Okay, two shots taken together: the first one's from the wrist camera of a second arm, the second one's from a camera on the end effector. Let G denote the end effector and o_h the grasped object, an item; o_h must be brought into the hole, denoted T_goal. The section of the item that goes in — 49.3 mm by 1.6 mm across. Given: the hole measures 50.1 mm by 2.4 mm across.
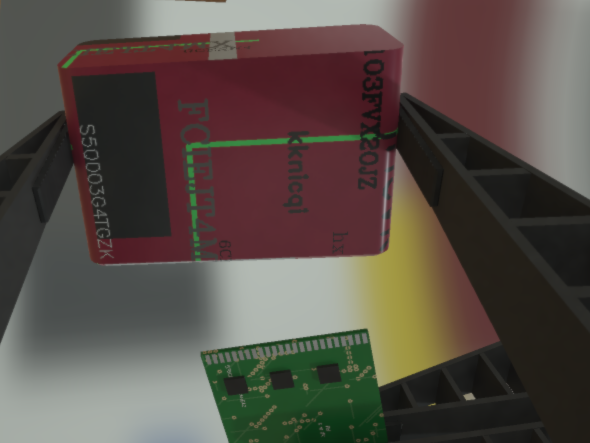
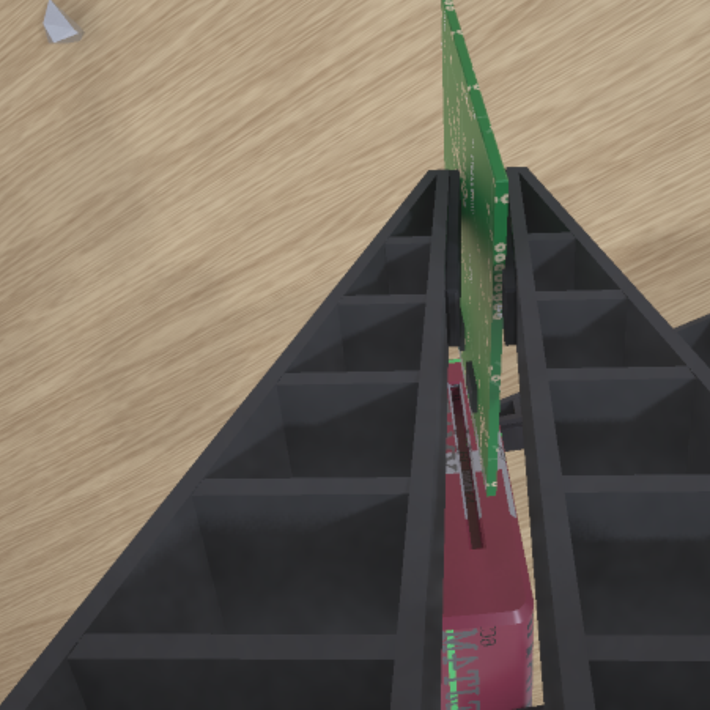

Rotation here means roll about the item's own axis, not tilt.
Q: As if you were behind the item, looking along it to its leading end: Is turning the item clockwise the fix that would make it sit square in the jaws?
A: Yes
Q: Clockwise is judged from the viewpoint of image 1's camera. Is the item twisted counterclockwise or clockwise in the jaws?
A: Clockwise
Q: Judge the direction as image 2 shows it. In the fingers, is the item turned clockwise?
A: No
